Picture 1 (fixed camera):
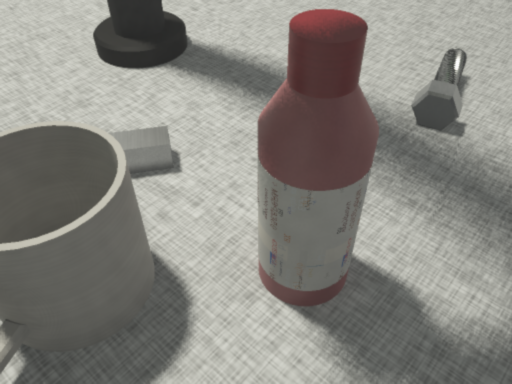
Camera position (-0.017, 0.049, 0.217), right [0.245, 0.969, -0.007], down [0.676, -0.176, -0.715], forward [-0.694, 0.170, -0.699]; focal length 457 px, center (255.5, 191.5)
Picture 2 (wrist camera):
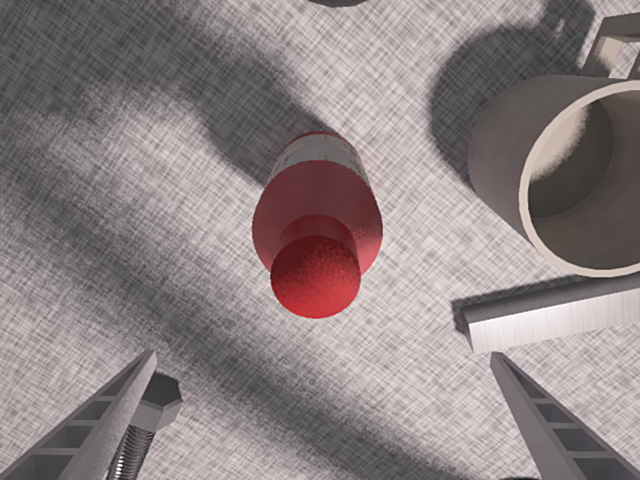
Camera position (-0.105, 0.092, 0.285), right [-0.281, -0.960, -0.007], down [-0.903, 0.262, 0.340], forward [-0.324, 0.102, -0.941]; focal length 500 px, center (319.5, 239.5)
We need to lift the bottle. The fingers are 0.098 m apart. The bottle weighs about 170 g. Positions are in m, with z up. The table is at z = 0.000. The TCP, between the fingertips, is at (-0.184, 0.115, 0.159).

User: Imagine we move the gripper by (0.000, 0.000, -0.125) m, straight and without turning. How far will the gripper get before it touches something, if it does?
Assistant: About 0.117 m

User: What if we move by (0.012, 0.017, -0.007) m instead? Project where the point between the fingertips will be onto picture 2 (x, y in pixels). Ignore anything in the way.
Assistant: (257, 326)

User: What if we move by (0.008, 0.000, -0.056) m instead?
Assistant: (317, 261)
